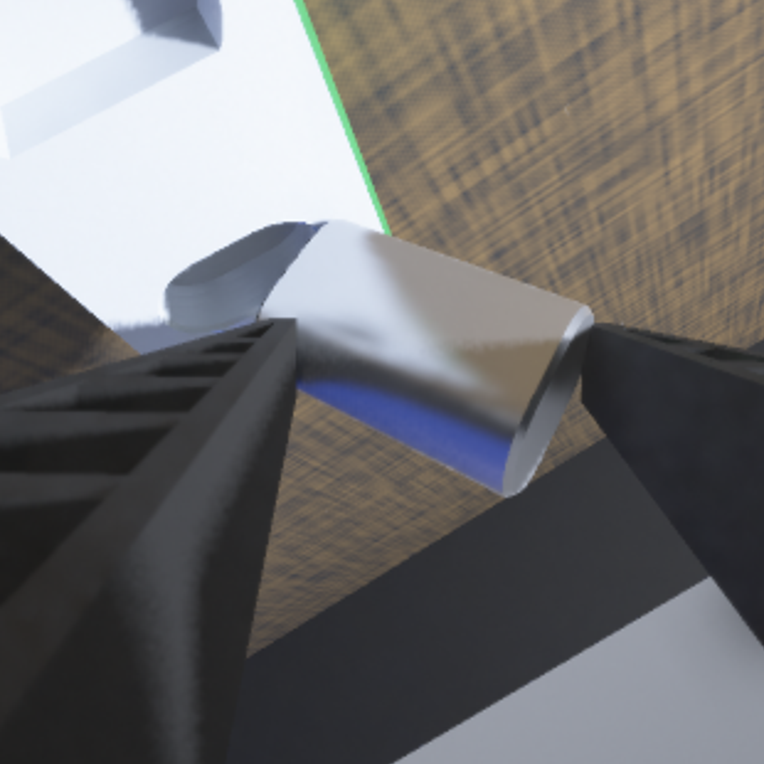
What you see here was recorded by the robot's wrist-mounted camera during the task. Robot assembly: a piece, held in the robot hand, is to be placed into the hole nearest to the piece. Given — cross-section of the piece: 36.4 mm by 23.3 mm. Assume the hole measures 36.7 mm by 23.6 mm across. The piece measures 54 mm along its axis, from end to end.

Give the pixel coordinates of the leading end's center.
[304, 294]
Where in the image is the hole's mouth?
[245, 279]
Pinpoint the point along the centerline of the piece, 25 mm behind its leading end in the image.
[408, 338]
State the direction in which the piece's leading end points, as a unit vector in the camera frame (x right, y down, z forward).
[-0.82, -0.30, 0.49]
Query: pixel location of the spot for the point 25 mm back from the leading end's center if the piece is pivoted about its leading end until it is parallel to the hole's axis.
[353, 394]
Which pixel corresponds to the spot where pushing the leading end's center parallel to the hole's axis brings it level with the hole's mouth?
[287, 259]
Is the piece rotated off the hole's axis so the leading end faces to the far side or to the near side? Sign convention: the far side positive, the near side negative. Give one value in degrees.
6
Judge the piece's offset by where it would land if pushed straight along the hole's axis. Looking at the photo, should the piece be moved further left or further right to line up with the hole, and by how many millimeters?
Further left, 9.9 mm
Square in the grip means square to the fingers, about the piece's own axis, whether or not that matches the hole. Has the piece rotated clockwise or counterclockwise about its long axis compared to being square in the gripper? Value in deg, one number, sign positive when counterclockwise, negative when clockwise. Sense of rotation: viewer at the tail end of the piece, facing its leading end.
24
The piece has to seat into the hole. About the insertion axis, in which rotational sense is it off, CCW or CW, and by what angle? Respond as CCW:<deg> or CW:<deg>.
CW:5
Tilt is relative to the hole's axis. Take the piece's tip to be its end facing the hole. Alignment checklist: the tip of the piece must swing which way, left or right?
right
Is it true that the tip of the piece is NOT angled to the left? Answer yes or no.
no
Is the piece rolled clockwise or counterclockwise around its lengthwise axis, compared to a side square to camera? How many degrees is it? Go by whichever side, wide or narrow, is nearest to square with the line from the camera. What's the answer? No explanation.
24 degrees clockwise
